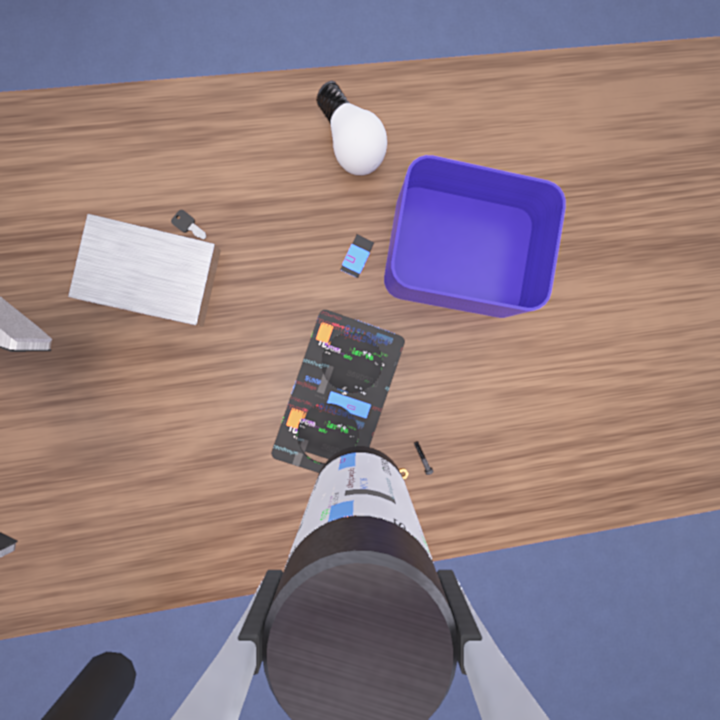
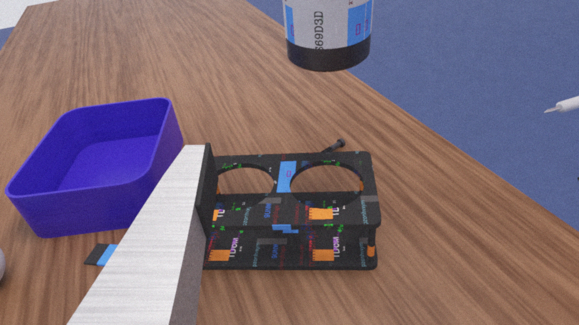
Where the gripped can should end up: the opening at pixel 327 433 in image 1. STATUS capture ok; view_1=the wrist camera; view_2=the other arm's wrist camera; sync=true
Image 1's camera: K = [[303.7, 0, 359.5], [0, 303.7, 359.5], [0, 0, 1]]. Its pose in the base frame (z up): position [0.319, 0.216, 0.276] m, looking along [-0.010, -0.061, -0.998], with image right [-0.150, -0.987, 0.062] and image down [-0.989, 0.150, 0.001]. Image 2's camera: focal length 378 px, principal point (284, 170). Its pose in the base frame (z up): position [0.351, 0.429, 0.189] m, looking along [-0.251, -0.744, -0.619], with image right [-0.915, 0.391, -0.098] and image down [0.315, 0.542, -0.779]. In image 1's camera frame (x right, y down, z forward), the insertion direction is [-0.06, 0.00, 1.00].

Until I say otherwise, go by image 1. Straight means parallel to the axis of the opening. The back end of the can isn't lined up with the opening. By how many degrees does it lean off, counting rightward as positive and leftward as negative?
-4°

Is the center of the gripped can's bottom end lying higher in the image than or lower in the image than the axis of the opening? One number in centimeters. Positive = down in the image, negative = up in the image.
1.2

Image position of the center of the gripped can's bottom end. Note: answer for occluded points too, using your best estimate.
(360, 488)

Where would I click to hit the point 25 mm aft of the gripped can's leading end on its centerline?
(360, 509)

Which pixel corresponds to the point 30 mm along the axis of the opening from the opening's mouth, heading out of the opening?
(326, 443)

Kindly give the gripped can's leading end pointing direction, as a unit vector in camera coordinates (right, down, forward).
[0.00, 0.00, 1.00]

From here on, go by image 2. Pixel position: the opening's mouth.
(326, 183)

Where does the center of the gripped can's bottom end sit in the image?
(327, 54)

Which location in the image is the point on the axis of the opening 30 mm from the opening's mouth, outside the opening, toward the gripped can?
(324, 150)

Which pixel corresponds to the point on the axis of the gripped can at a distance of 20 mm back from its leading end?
(327, 23)

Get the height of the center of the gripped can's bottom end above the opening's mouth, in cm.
8.8

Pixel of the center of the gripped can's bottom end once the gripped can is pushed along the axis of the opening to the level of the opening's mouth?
(331, 161)

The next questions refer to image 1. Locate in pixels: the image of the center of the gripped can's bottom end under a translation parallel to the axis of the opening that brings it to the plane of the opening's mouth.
(353, 447)

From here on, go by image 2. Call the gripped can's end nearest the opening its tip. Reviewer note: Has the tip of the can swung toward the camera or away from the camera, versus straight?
The tip has swung 3° away from the camera.

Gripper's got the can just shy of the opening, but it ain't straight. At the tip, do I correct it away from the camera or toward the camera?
Toward
